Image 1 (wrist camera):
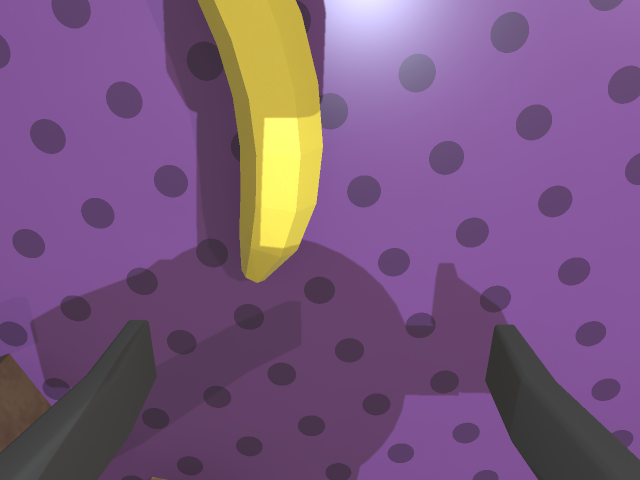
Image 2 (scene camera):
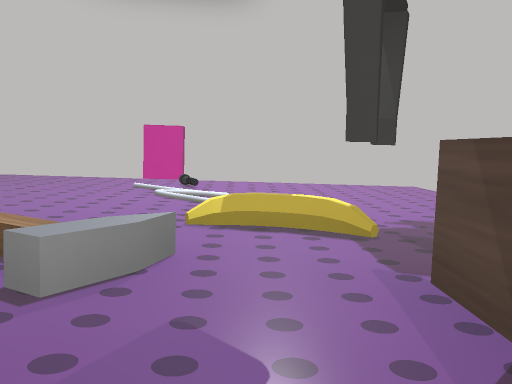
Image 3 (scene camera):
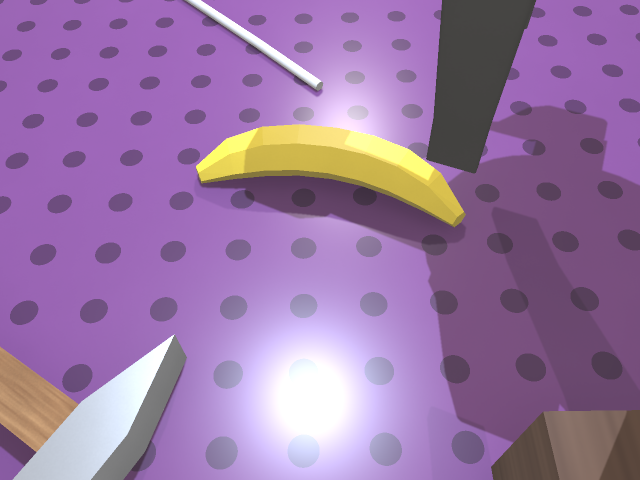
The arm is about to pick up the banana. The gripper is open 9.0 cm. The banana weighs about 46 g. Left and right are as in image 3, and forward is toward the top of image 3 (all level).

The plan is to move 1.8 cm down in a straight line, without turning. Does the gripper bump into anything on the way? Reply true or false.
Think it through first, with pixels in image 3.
Path of the gripper's tip: [482, 84] to [473, 116]
Height above the table: 6.2 cm to 4.4 cm
Nothing is in the way.
Answer: false
